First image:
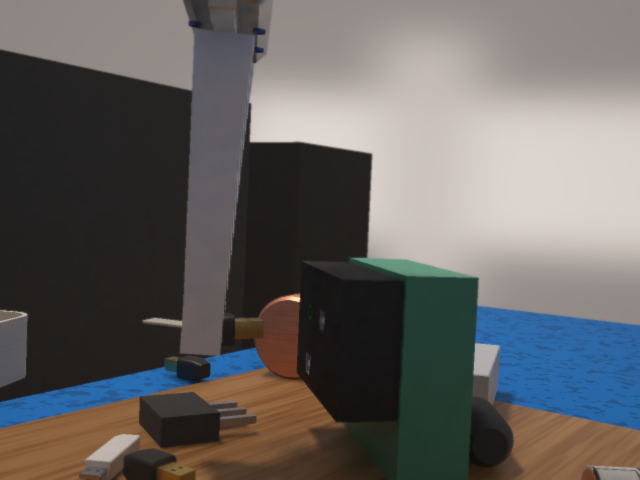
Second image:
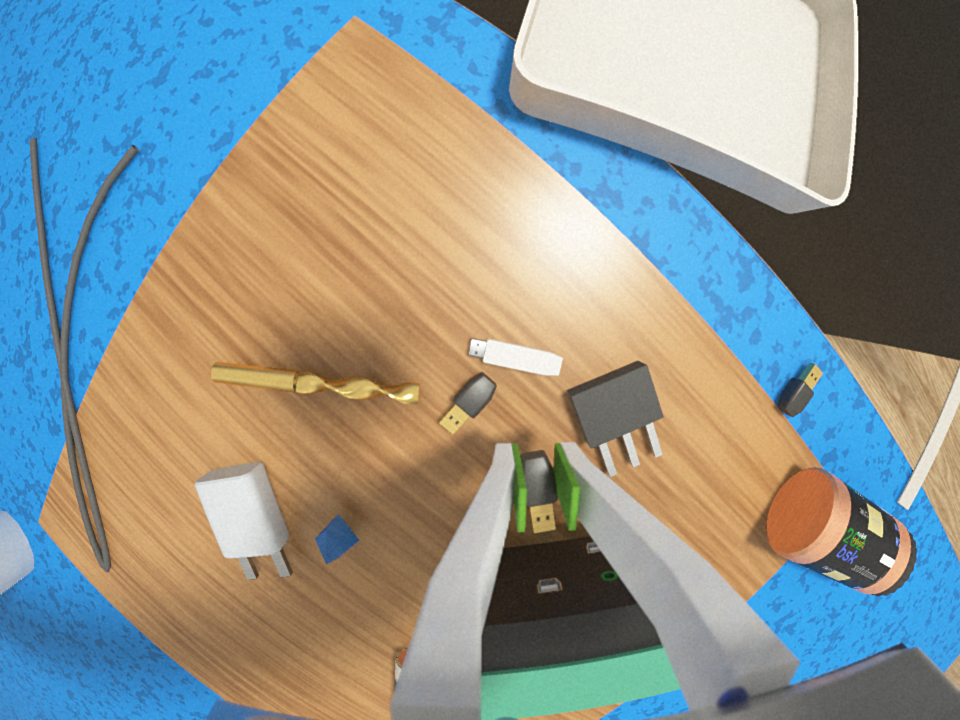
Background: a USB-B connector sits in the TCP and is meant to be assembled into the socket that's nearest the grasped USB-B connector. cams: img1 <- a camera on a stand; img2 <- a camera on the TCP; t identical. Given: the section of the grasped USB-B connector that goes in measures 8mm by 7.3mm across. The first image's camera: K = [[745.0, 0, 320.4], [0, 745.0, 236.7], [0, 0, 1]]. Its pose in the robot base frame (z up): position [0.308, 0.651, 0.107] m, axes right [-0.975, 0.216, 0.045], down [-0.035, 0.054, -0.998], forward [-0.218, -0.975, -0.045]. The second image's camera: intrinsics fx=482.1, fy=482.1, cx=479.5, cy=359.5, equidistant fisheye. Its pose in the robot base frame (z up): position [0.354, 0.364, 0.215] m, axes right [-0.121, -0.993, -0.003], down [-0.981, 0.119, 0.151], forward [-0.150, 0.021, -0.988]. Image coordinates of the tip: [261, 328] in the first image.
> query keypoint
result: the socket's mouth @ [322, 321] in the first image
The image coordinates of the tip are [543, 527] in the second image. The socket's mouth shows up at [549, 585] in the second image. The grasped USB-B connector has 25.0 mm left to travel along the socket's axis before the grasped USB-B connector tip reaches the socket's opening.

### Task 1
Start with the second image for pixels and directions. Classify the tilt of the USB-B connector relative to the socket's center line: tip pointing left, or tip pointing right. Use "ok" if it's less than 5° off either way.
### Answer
ok

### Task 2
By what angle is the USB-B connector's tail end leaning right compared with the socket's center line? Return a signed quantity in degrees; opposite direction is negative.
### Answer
-3

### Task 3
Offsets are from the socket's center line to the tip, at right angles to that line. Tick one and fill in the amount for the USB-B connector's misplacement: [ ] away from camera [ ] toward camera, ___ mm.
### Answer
Away from camera, 3 mm

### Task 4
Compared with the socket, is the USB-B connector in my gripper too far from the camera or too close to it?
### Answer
It's too far from the camera.

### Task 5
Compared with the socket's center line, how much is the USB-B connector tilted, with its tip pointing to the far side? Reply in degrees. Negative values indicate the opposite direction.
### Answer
-1
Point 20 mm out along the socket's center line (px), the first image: [274, 320]
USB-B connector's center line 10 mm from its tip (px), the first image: [237, 328]
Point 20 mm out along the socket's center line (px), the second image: [545, 542]
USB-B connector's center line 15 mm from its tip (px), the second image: [538, 491]
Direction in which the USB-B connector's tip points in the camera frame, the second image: [0.17, 0.98, 0.12]
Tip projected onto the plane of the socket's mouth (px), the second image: [548, 580]
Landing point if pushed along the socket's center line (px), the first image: [321, 328]

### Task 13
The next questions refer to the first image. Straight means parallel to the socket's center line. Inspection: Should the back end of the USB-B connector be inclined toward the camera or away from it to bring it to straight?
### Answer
The back end should be inclined 2° away from the camera.
